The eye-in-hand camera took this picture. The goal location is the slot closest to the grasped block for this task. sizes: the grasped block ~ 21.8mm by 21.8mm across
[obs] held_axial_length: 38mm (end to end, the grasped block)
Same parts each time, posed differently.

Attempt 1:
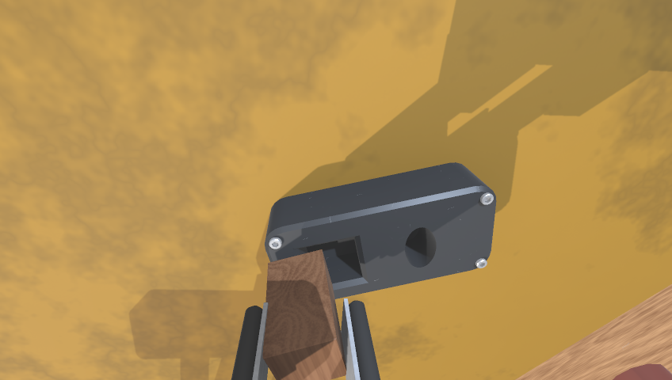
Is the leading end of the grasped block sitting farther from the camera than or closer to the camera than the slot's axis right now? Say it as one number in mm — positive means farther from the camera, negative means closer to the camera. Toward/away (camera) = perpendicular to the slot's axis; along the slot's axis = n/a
1
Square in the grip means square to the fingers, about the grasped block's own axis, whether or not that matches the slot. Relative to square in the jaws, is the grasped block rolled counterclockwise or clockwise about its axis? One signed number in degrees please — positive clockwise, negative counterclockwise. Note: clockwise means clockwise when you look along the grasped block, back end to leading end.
-13
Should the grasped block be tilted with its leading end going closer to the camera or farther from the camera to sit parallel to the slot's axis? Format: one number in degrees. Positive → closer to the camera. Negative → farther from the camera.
-2
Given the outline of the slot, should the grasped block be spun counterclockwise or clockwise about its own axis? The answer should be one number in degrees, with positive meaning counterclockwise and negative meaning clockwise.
0
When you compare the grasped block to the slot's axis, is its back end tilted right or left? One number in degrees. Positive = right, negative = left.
3

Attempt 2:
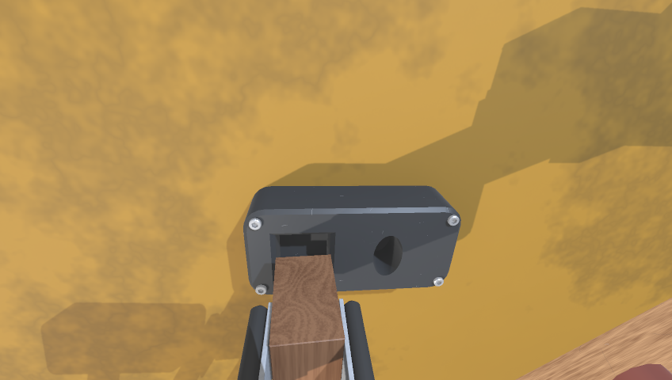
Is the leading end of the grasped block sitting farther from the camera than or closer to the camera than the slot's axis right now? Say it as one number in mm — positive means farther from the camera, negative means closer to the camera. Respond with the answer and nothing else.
2
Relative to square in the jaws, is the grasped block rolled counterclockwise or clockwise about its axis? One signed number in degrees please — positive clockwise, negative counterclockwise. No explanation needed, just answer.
0
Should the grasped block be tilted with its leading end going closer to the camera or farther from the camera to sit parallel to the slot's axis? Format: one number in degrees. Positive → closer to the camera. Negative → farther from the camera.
-3
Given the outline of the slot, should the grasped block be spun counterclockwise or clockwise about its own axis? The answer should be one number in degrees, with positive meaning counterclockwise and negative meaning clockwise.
0
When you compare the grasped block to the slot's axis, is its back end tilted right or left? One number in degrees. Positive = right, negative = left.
2

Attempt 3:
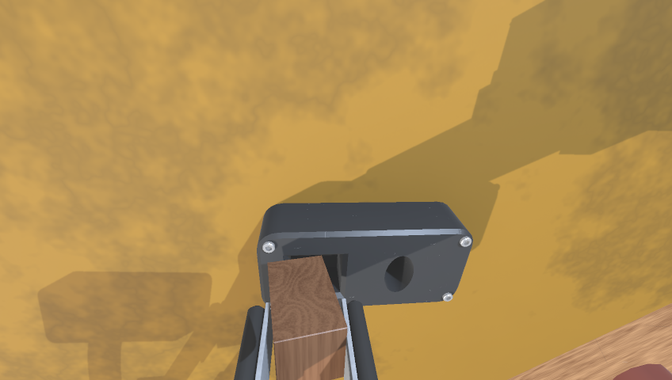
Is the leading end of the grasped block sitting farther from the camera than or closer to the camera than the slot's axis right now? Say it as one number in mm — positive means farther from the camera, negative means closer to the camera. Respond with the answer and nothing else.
-5
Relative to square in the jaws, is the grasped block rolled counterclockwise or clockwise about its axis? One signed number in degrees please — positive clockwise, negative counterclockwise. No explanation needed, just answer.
-1
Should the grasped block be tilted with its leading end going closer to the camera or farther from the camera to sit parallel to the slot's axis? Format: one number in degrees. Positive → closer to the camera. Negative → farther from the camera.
6
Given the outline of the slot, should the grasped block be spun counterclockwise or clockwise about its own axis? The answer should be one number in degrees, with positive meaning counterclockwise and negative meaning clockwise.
0
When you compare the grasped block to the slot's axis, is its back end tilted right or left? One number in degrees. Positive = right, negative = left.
9

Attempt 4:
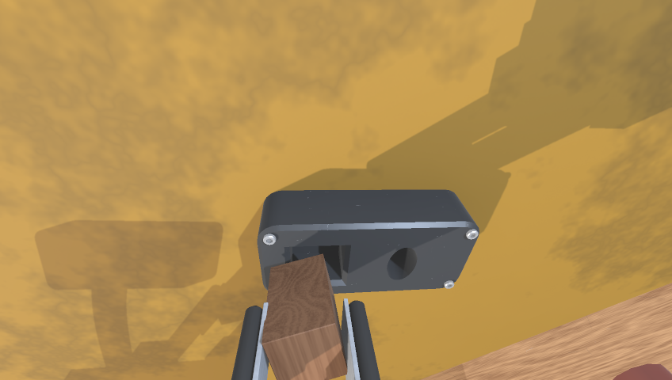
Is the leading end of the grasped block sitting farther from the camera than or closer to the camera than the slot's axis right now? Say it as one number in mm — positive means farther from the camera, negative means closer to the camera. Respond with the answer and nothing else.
1
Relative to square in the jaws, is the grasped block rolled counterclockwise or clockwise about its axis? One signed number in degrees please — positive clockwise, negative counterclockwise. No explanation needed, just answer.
-14
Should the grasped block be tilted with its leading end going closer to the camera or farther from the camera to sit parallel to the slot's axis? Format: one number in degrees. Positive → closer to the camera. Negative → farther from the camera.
16
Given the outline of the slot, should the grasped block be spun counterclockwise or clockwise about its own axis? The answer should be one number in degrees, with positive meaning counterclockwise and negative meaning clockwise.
-13
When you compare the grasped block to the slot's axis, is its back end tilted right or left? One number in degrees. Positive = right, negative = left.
3

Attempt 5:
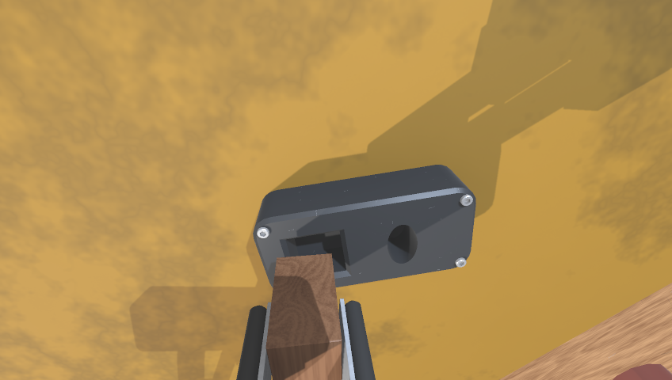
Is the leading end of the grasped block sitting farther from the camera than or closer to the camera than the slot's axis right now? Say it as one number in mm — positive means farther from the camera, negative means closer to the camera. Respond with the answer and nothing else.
1
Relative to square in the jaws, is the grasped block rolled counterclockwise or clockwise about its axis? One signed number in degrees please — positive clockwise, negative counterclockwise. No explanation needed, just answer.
-4
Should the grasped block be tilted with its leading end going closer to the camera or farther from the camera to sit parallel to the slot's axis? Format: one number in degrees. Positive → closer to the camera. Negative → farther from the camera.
0
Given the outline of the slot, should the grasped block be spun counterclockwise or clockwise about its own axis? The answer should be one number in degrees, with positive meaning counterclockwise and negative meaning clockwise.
7
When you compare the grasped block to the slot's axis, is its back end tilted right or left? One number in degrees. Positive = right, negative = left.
1
